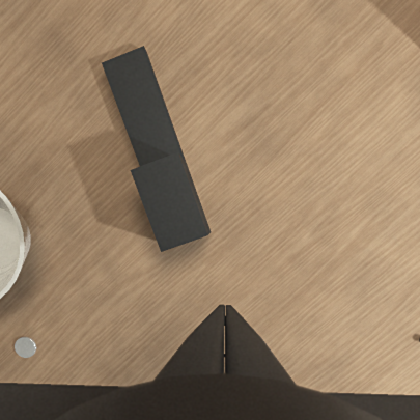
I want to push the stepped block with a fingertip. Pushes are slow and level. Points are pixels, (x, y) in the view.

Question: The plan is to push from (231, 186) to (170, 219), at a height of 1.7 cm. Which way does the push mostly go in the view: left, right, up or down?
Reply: left

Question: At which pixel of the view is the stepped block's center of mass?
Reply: (167, 180)

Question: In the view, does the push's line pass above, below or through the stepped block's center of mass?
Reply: Below it

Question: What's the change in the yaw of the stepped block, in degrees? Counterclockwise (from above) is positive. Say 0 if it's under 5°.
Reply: -26
